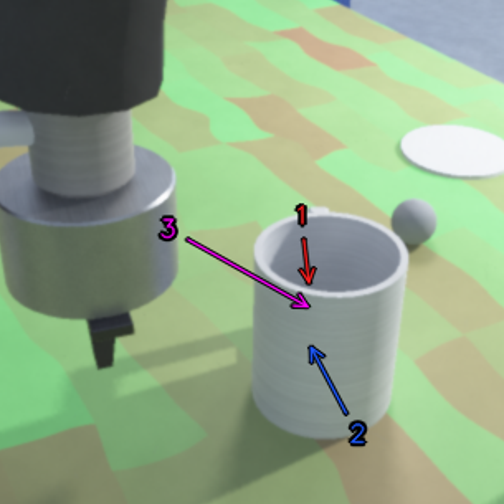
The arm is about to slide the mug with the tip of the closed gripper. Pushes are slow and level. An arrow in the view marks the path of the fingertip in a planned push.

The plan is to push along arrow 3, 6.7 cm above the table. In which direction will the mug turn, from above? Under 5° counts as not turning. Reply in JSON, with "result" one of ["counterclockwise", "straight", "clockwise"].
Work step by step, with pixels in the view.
The push goes from (187, 239) to (307, 306).
In the view, it goes mostly right.
The center of mass is at (324, 325). Projected to the push's height, it's at (327, 279).
The push's line passes below the center of mass.
Pushing right, below the center of mass, turns it counterclockwise.
Answer: {"result": "counterclockwise"}
